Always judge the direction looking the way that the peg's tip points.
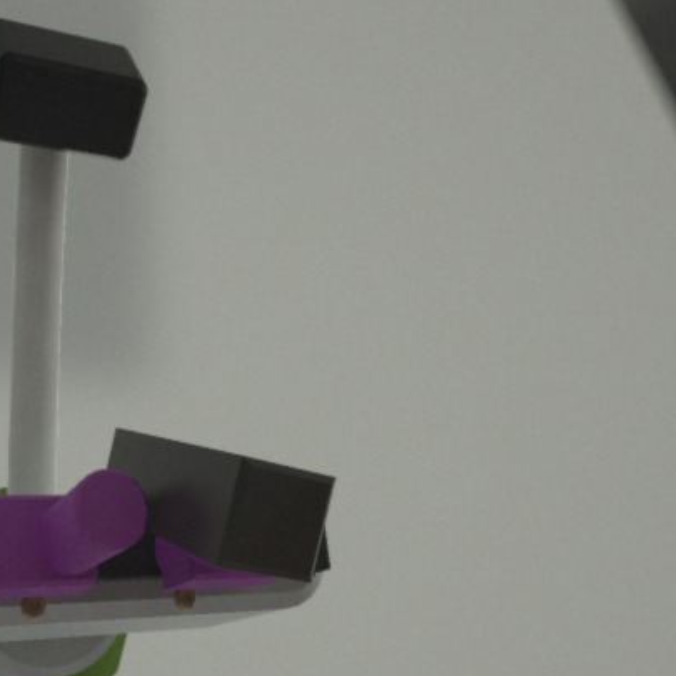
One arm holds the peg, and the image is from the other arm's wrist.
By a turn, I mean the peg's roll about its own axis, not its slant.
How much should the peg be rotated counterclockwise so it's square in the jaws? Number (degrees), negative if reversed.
-11
